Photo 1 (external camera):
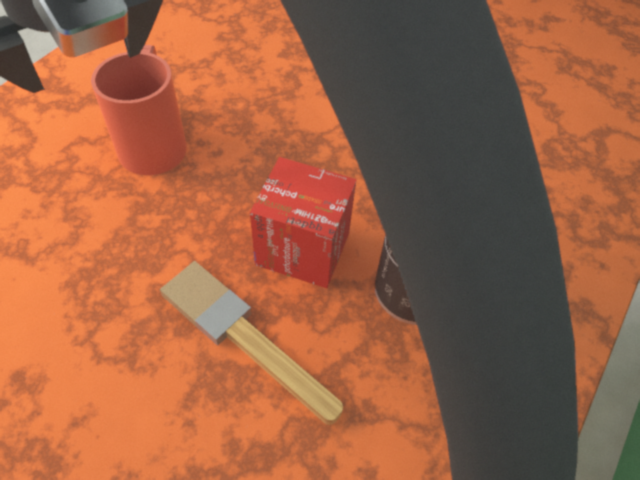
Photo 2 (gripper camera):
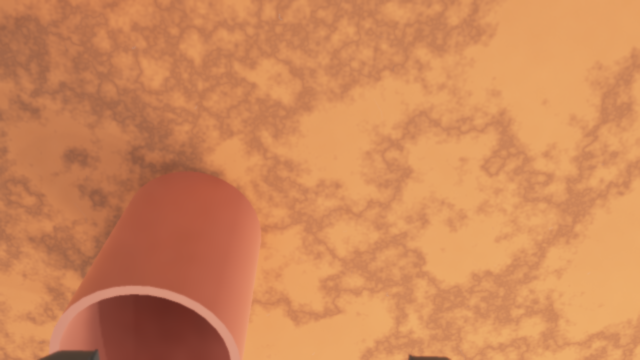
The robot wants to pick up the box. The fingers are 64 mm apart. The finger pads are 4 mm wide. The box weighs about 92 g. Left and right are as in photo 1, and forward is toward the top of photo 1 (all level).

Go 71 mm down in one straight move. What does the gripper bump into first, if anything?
Nothing
